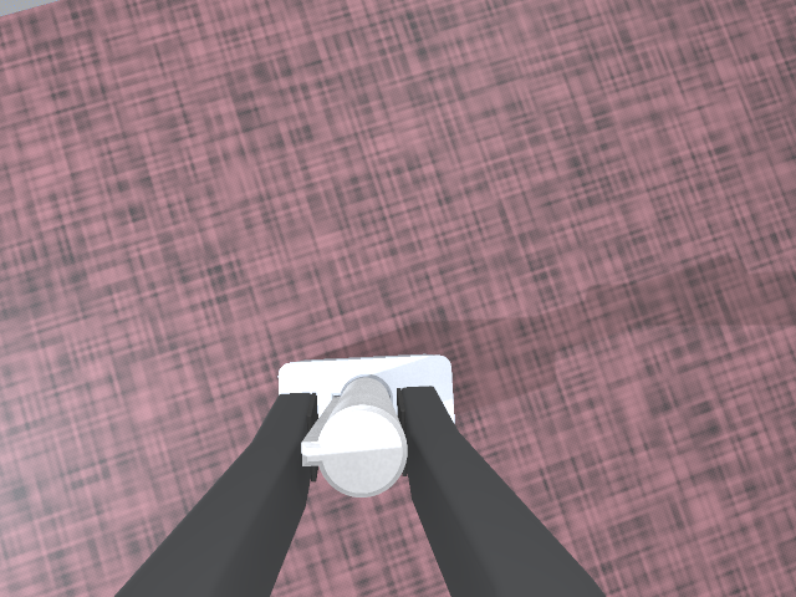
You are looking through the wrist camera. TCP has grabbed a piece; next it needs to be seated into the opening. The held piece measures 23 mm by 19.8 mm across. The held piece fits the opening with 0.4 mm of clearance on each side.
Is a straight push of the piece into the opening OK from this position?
Yes. It's lined up and straight, so push it straight in.
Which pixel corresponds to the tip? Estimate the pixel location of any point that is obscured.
(365, 401)
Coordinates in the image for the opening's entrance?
(366, 401)
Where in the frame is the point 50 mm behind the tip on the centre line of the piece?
(364, 417)
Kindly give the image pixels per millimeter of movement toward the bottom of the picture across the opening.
2.4
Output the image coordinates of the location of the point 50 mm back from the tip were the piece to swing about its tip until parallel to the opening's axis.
(364, 416)
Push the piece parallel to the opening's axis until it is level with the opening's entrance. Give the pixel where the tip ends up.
(365, 401)
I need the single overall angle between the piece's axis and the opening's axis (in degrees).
0 degrees
